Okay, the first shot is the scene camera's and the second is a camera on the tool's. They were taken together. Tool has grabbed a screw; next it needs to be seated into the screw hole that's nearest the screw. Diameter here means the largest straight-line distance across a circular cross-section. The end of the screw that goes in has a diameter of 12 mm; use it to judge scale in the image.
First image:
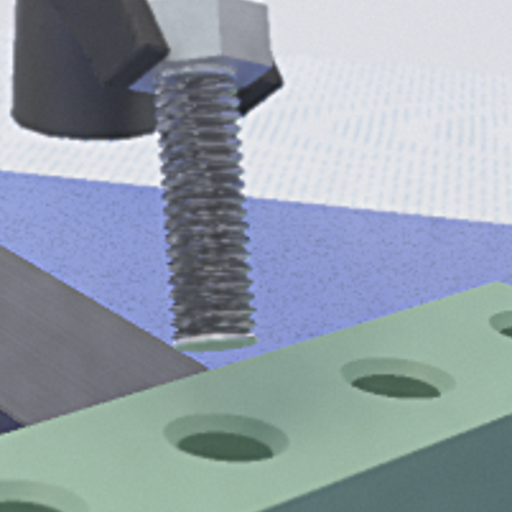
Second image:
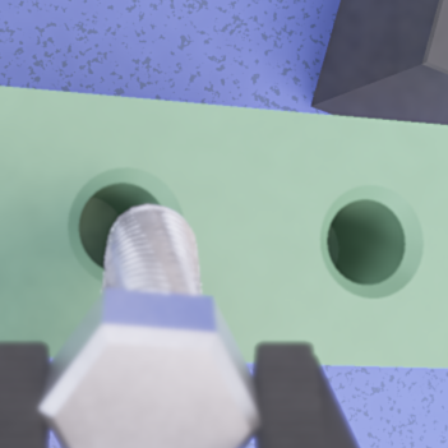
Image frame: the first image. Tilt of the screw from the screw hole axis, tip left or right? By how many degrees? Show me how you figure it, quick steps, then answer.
Tip at (215, 346)
30 mm back along its center line: (198, 129)
If it were straight, that would be at (234, 129)
The difference has a component of 36.9 px left
At about 7.53 px/mm, that's 36.9 / 7.53 = 4.9 mm
Its rear end leans asin(4.9 / 30) = 9° that way, so its tip points right
Answer: right, 9°
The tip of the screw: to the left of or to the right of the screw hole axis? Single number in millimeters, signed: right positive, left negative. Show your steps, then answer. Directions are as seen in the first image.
Tip at (215, 346), screw hole at (226, 437)
Gap along the axis ≈ 12.2 mm
Pushed straight in, it lands at (208, 430)
Its miss has a component of 18.4 px left
Scale that way ≈ 7.38 px/mm
Offset = 18.4 / 7.38 = 2.5 mm
Answer: -2.5
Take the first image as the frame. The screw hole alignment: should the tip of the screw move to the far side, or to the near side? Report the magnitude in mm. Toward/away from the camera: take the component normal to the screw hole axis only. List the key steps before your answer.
The first image: tip at (215, 346), screw hole at (226, 437)
The second image: tip at (151, 245), screw hole at (126, 227)
Let g be the gap along the axis, d the offset away from the first image's camera, and s the offset to the right in the first image
s ≈ -2.5 mm
In the first image it looks 12.0 mm out along the axis: 0.93 g + 0.37 d = 12.0
In the second image it looks 2.7 mm out along the axis: 0.26 g - 0.88 d - 0.4 s = 2.7
Solving: g = 12.2 mm, d = 1.7 mm
Answer: near side, 1.7 mm
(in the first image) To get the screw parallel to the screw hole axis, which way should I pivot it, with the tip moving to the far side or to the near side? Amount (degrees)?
far side, 27°
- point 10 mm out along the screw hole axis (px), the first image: (232, 368)
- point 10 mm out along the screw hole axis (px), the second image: (146, 223)
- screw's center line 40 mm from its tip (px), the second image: (151, 387)
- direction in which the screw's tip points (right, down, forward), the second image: [0.00, -0.32, 0.95]
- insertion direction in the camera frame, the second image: [-0.28, 0.08, 0.96]
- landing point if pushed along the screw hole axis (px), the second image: (127, 248)
